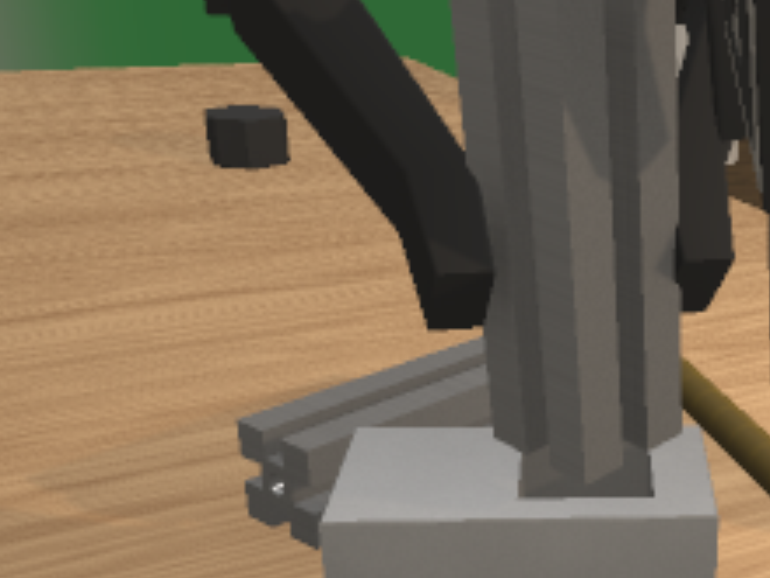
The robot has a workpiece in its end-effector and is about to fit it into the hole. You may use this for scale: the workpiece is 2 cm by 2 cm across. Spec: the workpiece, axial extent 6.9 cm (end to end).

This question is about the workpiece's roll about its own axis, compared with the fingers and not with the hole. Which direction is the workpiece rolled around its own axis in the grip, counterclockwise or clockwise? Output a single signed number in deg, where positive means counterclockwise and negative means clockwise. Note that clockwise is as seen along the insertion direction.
29
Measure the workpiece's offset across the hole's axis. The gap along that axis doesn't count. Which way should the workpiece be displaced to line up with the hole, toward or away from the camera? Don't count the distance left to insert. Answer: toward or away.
away
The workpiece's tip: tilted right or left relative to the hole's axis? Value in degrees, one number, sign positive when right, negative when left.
3
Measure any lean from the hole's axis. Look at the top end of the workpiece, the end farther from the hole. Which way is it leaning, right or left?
Left
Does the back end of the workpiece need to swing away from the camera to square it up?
Yes
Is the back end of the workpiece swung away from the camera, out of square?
No
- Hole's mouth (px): (586, 467)
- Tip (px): (588, 435)
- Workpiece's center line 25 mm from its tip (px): (580, 284)
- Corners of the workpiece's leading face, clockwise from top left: (493, 438), (591, 391), (682, 433), (585, 485)
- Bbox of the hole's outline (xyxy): [516, 439, 654, 498]
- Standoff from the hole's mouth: 0.0078 m
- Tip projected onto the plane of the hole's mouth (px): (588, 481)
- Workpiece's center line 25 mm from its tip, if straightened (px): (588, 278)
